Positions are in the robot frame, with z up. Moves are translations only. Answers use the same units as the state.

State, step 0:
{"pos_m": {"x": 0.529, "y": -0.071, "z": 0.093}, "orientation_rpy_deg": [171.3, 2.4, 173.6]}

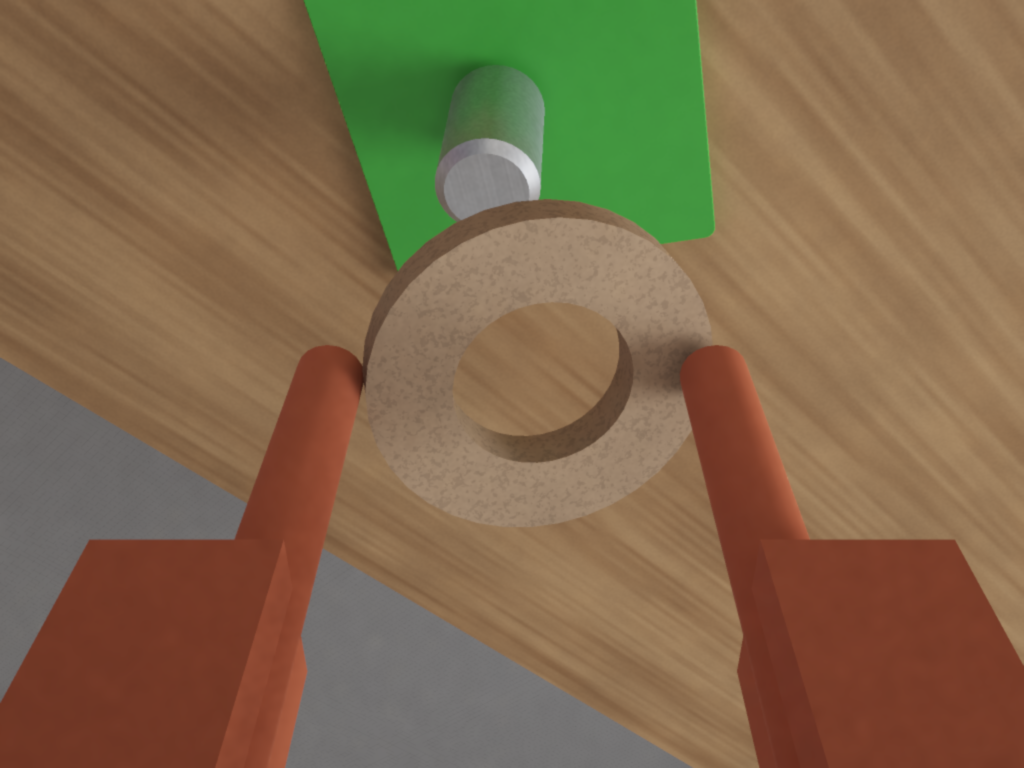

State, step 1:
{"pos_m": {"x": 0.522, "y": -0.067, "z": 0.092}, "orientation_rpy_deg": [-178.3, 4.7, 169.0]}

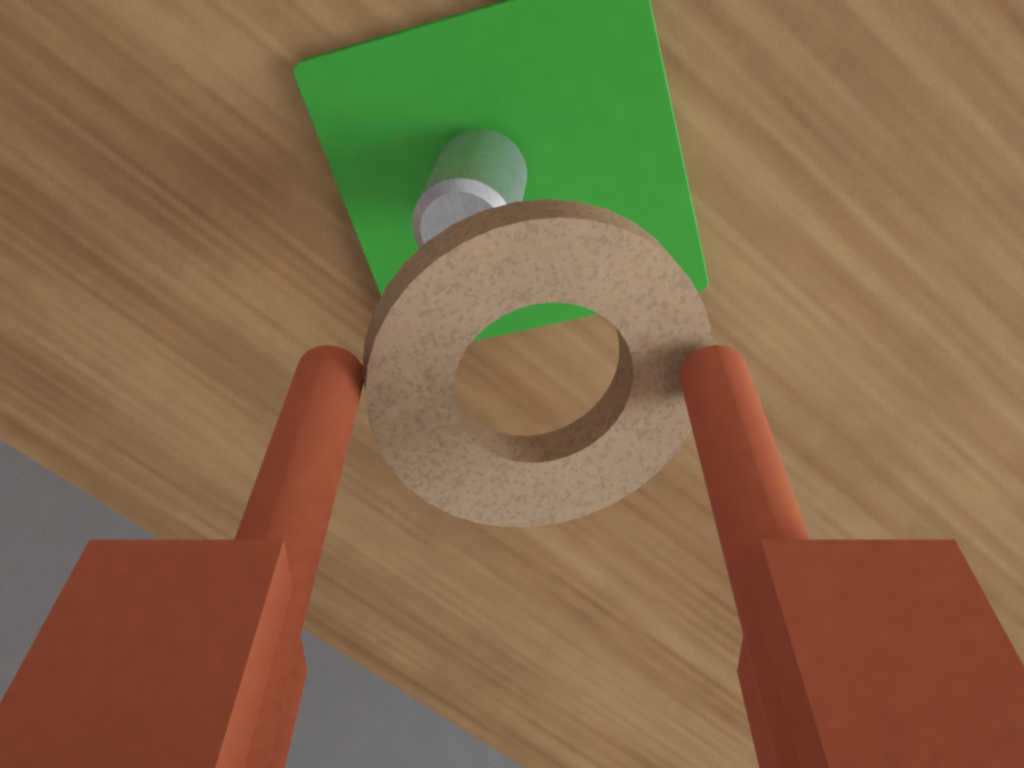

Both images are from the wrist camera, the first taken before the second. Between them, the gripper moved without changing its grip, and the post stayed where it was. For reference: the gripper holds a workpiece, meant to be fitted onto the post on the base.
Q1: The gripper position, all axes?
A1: {"x": 0.522, "y": -0.067, "z": 0.092}
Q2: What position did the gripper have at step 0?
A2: {"x": 0.529, "y": -0.071, "z": 0.093}
